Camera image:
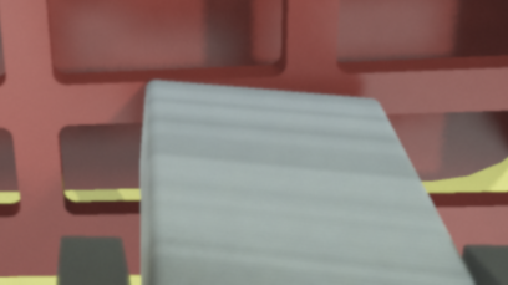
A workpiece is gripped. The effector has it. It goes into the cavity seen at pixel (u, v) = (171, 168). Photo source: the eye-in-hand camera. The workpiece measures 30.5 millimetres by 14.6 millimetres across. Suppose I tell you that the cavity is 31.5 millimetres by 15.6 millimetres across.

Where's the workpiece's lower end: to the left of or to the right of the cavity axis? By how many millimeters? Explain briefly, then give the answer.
Tip at x=254, y=132, cavity at x=171, y=168
Gap along the axis ≈ 1.1 mm
Pushed straight in, it lands at x=253, y=127
Its miss has a component of 89.9 px to the right
Scale that way ≈ 7.2 px/mm
Offset = 89.9 / 7.2 = 12.5 mm
So: 12.5 mm right
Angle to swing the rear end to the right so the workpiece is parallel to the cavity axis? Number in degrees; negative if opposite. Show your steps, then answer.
Tip at x=254, y=132
20 mm back along its center line: x=279, y=233
If it were straight, that would be at x=290, y=234
The difference has a component of 10.9 px to the left
At about 9.04 px/mm, that's 10.9 / 9.04 = 1.2 mm
Its rear end leans asin(1.2 / 20) = 3° that way, so its tip points to the right
So: 3
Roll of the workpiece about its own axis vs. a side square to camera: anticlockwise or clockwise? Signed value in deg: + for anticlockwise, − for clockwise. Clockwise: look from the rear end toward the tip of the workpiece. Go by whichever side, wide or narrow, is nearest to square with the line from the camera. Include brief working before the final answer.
Across its tip, its midline runs from x=149, y=122 to x=363, y=142
Square to the camera, that would run from x=152, y=149 to x=363, y=113
So it's rolled about 18° clockwise
So: -18
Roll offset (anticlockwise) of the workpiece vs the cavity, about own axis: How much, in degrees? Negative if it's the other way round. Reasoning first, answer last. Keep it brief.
Across its tip, its midline runs from x=149, y=122 to x=363, y=142
Matched to the cavity, that would run from x=149, y=131 to x=365, y=132
So it's rolled about 6° clockwise
So: -6
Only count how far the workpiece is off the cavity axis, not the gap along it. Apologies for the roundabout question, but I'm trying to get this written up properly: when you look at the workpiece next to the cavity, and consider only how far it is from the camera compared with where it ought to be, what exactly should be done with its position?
Move it farther from the camera
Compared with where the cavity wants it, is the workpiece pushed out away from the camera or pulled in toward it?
Pulled in
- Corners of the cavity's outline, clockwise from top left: x=57, y=125, x=285, y=117, x=283, y=210, x=64, y=215
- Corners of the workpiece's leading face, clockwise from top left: x=152, y=82, x=371, y=101, x=356, y=181, x=146, y=160
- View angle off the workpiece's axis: 35°
